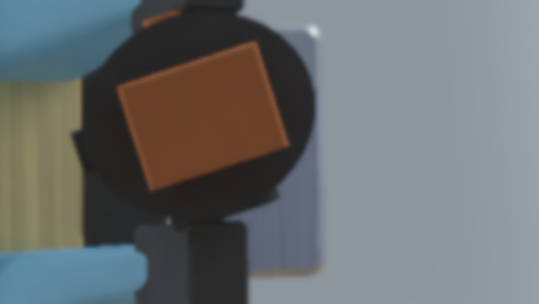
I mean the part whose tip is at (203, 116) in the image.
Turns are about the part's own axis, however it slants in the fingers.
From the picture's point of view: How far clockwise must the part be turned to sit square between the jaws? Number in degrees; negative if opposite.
17
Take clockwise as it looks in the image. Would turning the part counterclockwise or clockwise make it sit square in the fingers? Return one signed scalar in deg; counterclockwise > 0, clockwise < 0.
-17
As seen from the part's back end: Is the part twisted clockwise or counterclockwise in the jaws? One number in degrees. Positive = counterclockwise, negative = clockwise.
-17
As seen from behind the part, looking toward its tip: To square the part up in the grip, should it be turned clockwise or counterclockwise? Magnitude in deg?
17 deg counterclockwise
